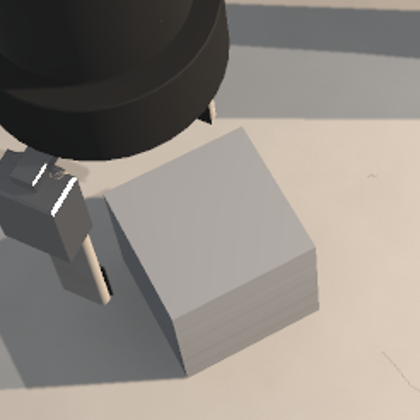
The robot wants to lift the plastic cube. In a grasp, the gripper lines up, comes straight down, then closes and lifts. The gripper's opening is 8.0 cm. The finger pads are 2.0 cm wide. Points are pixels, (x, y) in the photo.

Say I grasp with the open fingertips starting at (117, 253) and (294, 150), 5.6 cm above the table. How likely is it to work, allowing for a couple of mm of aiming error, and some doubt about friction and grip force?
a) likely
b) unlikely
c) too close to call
a
